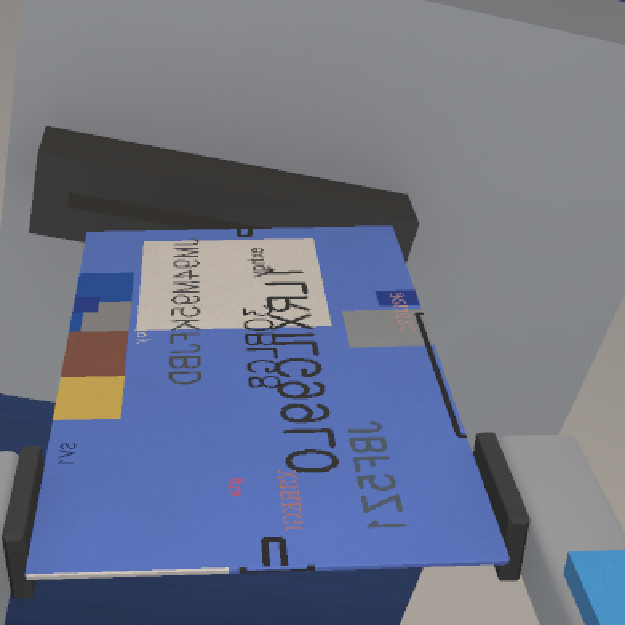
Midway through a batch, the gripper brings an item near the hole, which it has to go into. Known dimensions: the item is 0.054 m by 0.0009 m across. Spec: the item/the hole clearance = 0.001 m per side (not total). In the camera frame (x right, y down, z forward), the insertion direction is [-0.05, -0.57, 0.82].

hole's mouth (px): [225, 228]
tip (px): [240, 230]
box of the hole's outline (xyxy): [67, 192, 377, 262]
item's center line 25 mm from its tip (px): [246, 300]
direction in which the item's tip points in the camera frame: [-0.05, -0.57, 0.82]
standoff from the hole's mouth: 0.0026 m
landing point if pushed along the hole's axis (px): [239, 224]

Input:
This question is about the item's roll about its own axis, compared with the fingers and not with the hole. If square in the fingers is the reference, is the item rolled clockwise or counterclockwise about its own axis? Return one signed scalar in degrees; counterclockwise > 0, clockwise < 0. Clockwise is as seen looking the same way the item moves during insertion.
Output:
0.0

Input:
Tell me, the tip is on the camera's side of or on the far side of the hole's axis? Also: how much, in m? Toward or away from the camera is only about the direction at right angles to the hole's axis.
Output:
0.0006 m to the camera's side

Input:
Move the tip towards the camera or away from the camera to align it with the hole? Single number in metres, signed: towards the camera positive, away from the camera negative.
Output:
-0.0006

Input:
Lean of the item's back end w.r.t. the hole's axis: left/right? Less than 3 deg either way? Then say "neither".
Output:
neither

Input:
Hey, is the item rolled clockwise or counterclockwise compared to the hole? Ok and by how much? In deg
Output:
12.3 deg counterclockwise
